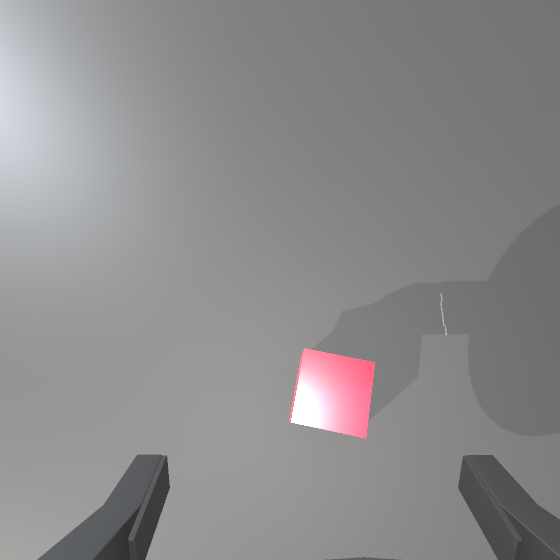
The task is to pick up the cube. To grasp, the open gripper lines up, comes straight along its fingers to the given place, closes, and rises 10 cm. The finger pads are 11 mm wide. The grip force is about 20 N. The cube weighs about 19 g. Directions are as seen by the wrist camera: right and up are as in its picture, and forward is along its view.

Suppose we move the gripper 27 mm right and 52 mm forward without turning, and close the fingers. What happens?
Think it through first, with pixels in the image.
Open fingertips: (269, 410) and (467, 410)
Their height above the table: 11 mm
Way in: clear.
The fingers overlap it by 20 mm from their tips.
Width at the pads: 27 mm
Once gripped, the pads press on it head-on.
Weight: about 19 g
Center of mass: (329, 393)
The pads can hold that.
Answer: It's held firmly, and lifts cleanly.

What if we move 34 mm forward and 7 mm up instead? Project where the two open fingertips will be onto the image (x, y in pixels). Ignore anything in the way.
(195, 406) and (417, 406)

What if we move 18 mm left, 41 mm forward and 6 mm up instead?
(151, 402) and (364, 403)
